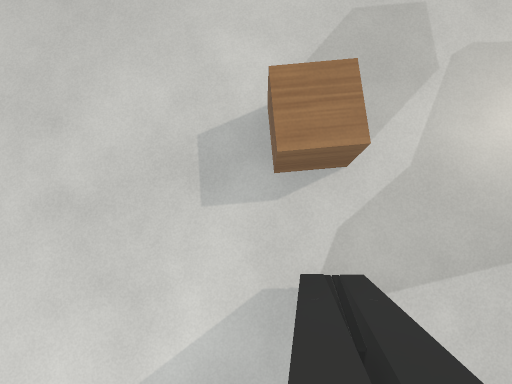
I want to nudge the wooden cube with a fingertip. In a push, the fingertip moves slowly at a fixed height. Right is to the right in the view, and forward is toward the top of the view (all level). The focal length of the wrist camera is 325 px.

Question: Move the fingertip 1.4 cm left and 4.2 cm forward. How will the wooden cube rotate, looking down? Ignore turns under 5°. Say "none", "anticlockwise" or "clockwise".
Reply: clockwise
